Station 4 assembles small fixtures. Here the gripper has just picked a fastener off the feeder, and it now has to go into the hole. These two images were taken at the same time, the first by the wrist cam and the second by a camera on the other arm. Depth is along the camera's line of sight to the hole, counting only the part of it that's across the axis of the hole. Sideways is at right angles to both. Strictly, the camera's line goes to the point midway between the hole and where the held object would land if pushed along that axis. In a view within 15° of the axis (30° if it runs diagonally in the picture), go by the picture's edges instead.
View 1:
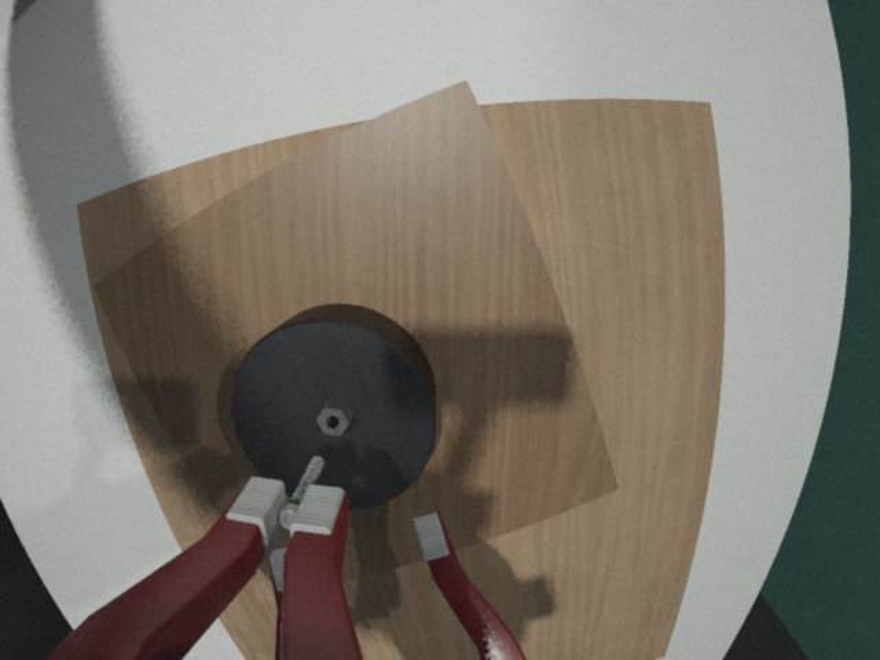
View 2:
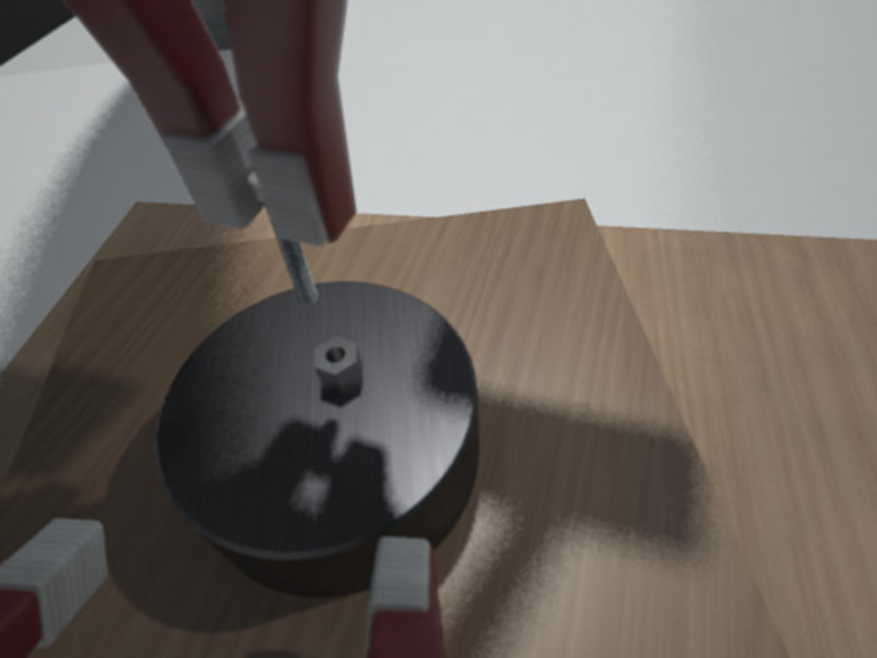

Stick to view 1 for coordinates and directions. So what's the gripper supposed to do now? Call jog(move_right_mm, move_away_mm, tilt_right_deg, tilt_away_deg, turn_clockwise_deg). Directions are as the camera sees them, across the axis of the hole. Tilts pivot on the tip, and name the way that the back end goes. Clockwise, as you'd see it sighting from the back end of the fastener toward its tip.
jog(-1.4, -2.1, 0, 1, 0)
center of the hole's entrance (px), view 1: [332, 422]
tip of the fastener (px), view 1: [318, 461]
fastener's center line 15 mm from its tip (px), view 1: [304, 488]
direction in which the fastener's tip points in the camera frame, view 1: [0.00, -0.24, 0.97]
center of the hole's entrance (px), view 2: [335, 354]
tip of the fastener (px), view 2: [308, 299]
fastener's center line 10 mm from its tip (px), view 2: [296, 263]
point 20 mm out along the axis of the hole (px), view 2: [315, 297]
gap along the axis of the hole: 2.21 cm
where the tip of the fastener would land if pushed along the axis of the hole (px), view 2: [331, 363]
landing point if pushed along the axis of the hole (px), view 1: [333, 428]
